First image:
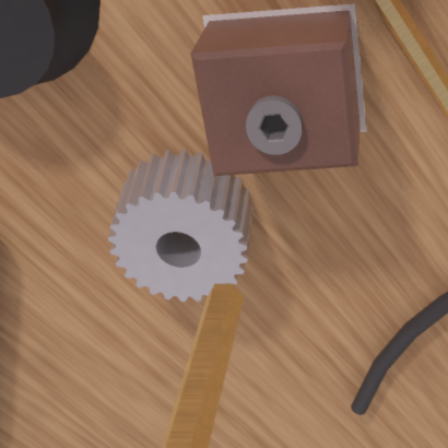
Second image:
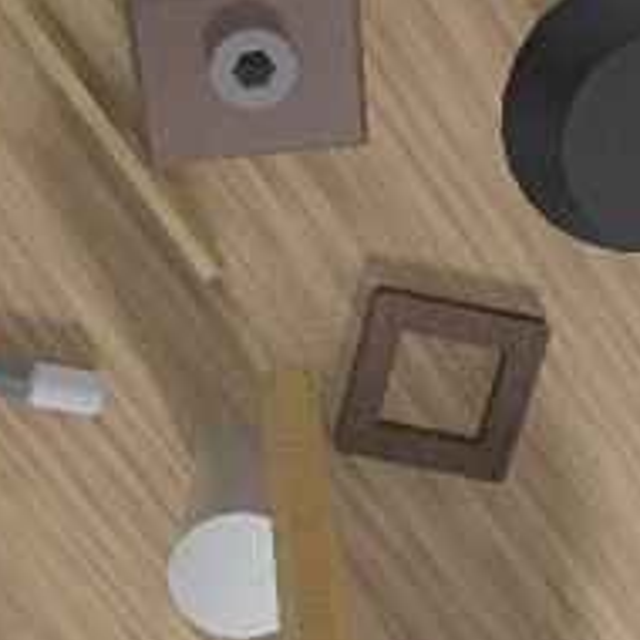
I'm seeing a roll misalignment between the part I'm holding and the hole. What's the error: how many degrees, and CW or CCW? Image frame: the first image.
4° CW

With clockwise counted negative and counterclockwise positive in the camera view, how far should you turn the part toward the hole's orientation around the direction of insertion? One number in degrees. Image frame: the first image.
+4°
